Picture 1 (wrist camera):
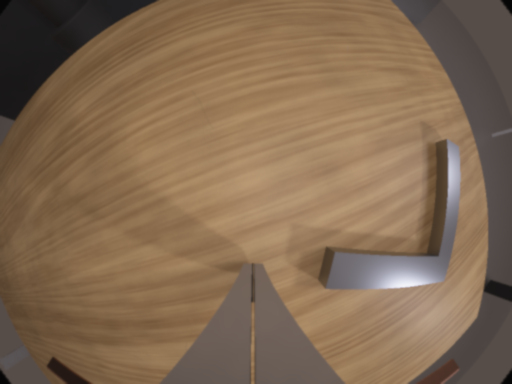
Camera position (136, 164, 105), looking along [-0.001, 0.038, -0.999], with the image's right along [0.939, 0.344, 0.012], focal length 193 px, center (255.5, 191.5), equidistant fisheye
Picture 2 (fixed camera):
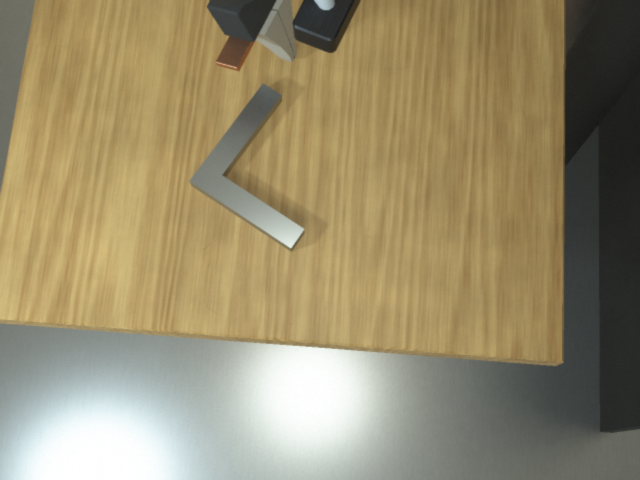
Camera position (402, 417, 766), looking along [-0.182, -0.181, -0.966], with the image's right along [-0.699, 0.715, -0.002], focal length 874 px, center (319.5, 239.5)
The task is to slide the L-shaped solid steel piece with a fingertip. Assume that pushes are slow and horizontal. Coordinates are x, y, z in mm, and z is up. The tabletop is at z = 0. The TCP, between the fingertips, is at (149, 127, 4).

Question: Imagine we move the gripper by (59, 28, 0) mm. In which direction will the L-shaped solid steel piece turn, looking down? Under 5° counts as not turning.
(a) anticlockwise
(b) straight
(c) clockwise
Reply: b
